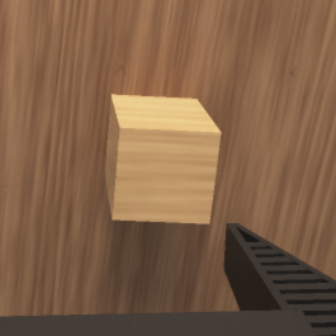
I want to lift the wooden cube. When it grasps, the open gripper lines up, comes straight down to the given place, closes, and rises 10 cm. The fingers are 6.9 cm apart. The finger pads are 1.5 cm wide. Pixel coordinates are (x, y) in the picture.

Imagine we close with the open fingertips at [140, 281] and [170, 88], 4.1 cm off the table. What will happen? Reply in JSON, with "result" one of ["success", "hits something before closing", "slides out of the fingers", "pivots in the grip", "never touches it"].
{"result": "never touches it"}
